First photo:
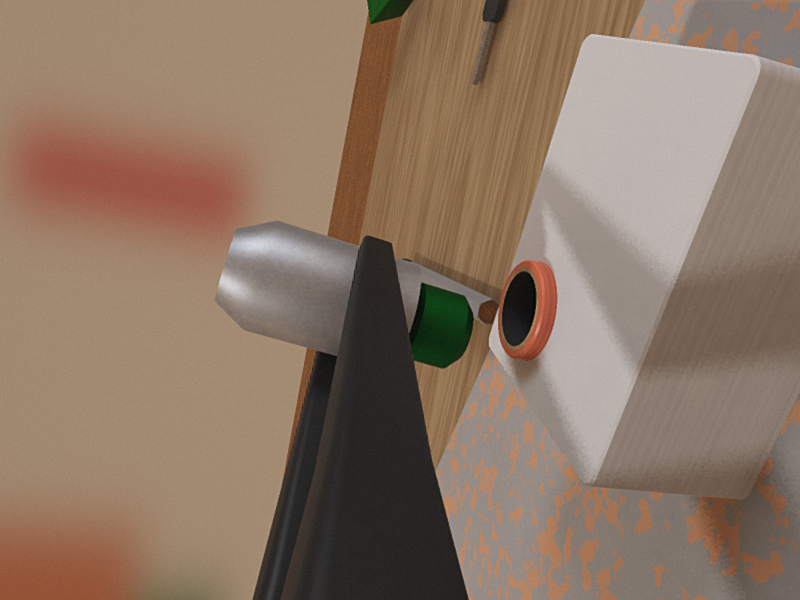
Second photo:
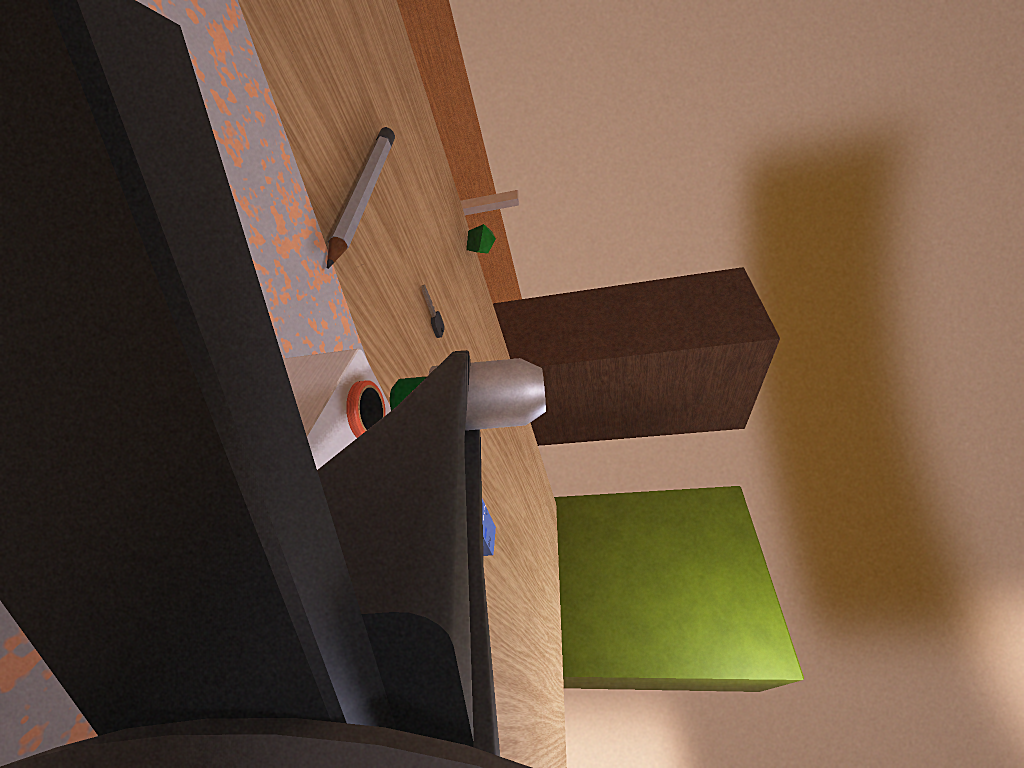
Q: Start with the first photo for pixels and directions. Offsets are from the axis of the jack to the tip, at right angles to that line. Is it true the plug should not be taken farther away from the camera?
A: No

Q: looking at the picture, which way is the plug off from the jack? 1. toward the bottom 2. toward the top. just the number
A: 1

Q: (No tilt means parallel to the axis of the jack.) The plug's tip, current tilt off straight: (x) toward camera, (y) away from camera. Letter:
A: x

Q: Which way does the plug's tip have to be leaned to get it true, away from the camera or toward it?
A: Away

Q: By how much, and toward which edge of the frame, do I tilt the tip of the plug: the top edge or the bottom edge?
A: 8° toward the top edge

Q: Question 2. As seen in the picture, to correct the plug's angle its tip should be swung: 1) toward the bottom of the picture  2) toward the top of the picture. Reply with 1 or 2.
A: 2

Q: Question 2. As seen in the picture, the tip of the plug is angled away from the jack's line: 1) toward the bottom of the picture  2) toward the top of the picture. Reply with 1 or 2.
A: 1
